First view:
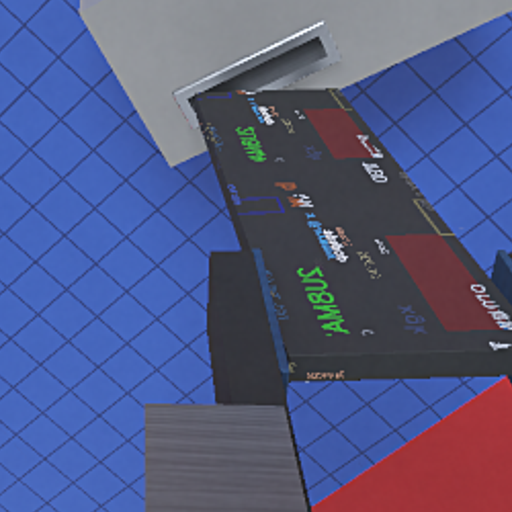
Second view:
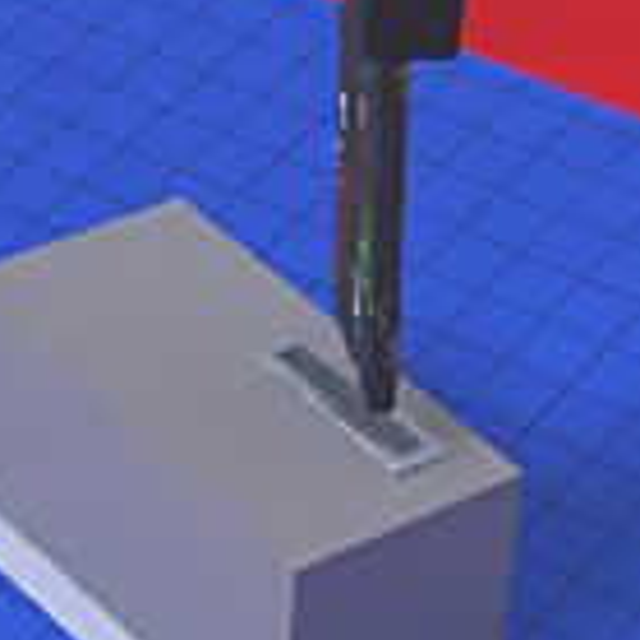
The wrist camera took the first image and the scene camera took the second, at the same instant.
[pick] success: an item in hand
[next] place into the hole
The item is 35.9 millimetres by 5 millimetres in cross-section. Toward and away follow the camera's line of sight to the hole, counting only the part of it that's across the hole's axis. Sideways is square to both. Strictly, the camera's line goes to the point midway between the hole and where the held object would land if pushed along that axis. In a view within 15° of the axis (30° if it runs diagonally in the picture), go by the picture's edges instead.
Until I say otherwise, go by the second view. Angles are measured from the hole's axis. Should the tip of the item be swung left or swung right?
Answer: It should be swung left.
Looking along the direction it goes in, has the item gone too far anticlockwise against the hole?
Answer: No
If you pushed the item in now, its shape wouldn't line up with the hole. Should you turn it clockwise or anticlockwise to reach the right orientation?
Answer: Turn it anticlockwise.
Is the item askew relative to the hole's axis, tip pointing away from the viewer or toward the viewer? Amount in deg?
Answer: 2 degrees toward
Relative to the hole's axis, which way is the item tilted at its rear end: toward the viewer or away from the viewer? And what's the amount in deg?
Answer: 2 degrees away
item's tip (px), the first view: (265, 99)
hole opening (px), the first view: (256, 77)
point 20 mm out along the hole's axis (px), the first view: (270, 112)
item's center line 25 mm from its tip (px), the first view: (290, 144)
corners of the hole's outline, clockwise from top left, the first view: (186, 99), (318, 35), (328, 56), (197, 117)
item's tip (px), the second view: (363, 356)
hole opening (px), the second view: (349, 398)
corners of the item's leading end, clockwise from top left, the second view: (331, 304), (358, 302), (396, 411), (368, 414)
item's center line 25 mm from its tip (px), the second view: (366, 237)
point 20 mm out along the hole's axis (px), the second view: (356, 307)
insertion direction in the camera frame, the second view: [-0.12, 0.73, 0.68]
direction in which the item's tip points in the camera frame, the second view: [-0.08, 0.75, 0.66]
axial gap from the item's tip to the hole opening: 8 mm
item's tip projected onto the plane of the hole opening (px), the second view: (360, 395)
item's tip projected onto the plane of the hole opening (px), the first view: (259, 85)
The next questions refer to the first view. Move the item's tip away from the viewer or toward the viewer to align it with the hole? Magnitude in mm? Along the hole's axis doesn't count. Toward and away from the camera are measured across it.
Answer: 2 mm toward
